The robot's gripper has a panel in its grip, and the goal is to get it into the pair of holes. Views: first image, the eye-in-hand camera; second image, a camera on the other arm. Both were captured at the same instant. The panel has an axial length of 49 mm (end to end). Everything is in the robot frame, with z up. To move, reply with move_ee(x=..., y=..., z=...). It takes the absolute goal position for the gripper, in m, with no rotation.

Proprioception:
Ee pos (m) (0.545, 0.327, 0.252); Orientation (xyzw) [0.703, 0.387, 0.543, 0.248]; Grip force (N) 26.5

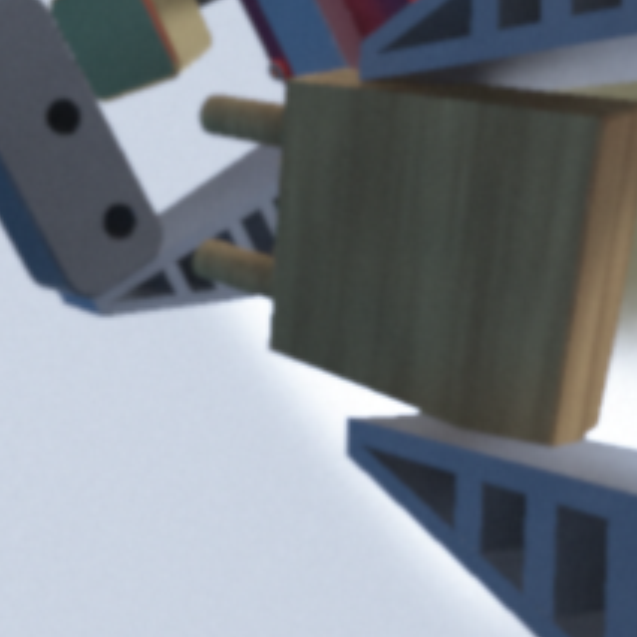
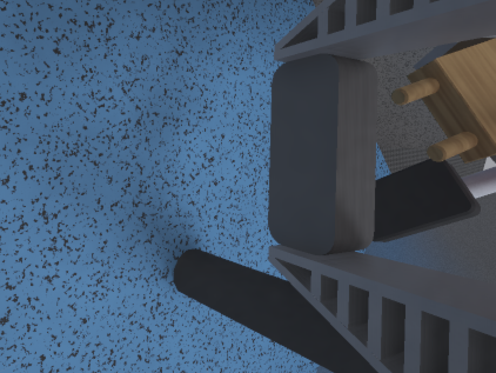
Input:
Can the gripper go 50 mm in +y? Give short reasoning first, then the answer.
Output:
Now at (0.545, 0.327, 0.252)
Move by (0.000, 0.050, 0.000)
x: 0.545 + 0.000 = 0.545
y: 0.327 + 0.050 = 0.377
z: 0.252 + 0.000 = 0.252
=> move_ee(x=0.545, y=0.377, z=0.252)
